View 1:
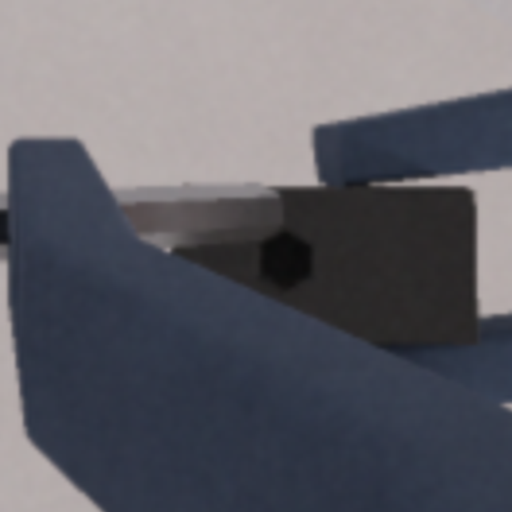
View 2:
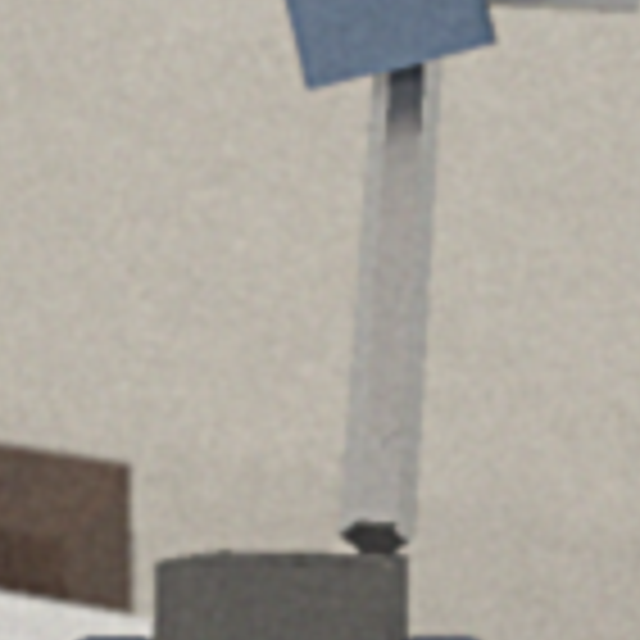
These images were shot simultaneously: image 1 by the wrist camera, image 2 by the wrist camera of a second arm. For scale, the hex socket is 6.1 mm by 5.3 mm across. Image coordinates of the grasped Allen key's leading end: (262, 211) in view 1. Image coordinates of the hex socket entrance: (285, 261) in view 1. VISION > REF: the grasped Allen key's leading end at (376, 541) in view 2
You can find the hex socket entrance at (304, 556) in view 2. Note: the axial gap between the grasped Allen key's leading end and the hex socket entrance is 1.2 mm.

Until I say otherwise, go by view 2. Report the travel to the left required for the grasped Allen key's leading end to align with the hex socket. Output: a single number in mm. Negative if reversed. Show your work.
Tip at (376, 541), hex socket at (304, 556)
Gap along the axis ≈ 1.2 mm
Pushed straight in, it lands at (375, 556)
Its miss has a component of 71.0 px to the right
Scale that way ≈ 13.54 px/mm
Offset = 71.0 / 13.54 = 5.2 mm
Answer: 5.2

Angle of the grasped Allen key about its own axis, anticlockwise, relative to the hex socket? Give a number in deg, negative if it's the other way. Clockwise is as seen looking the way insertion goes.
4

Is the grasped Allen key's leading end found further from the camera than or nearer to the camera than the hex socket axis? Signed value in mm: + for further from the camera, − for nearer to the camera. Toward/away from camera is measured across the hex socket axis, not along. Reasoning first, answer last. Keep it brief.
Tip at (376, 541), hex socket at (304, 556)
Gap along the axis ≈ 1.2 mm
Pushed straight in, it lands at (375, 556)
Its miss has a component of 0.6 px further from the camera
Scale that way ≈ 0.37 px/mm
Offset = 0.6 / 0.37 = 1.6 mm
Answer: 1.6

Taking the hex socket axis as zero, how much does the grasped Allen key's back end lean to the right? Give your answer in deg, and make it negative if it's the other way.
3

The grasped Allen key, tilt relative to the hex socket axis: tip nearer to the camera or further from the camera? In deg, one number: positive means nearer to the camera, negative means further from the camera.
28

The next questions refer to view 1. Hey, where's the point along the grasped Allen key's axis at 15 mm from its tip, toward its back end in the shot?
(181, 215)

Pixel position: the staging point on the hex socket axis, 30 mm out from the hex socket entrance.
(278, 286)

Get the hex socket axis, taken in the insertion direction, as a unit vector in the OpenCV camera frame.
[0.21, 0.05, 0.98]

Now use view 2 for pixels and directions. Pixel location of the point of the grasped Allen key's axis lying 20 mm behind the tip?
(391, 314)

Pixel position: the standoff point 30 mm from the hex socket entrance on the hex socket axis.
(313, 147)

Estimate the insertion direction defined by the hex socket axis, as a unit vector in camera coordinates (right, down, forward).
[-0.02, 1.00, 0.01]

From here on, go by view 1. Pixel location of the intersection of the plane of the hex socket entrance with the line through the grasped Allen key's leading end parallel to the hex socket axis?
(262, 210)
